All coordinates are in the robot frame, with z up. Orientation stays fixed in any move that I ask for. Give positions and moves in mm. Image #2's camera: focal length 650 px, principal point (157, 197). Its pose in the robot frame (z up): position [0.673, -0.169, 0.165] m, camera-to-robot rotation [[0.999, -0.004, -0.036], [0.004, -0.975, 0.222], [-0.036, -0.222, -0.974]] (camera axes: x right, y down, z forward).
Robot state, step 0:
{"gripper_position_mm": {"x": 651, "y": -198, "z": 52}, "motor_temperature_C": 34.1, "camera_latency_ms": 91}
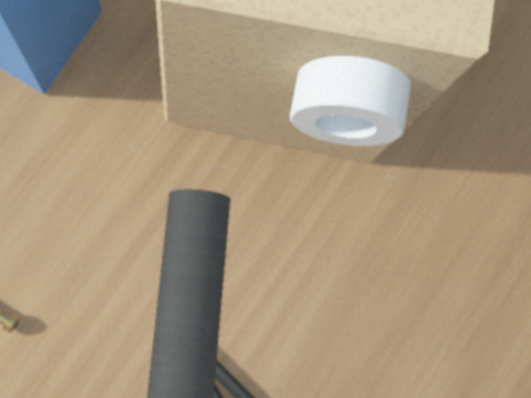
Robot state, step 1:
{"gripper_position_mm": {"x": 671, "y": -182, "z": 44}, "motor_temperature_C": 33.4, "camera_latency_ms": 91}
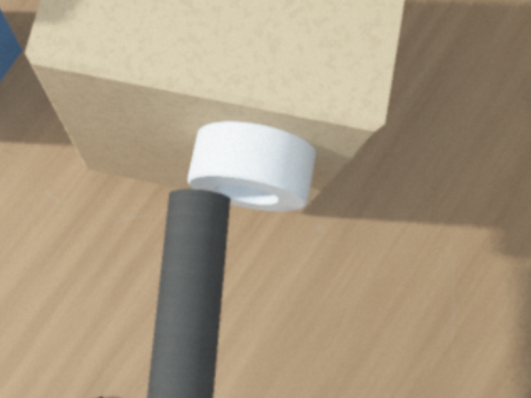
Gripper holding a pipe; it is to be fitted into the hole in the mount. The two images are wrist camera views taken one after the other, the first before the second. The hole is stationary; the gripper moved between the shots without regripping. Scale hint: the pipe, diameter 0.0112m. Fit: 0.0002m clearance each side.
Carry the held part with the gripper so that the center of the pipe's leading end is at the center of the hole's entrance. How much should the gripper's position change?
{"x": 8, "y": 1, "z": -1}
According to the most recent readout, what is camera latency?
91 ms
